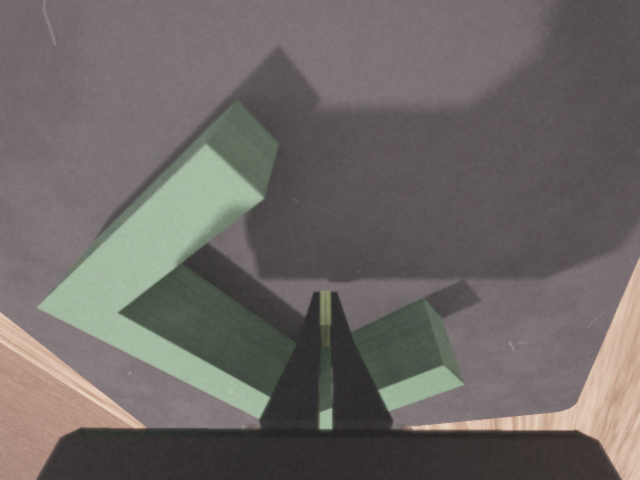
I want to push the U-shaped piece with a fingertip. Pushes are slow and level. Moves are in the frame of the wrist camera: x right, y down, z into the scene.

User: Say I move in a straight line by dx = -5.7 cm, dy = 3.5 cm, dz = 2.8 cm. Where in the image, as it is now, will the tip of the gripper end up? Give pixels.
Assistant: (201, 365)

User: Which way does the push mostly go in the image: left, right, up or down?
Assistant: left

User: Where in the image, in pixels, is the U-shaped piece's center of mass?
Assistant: (257, 325)

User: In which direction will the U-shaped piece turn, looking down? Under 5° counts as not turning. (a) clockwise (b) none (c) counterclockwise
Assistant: a
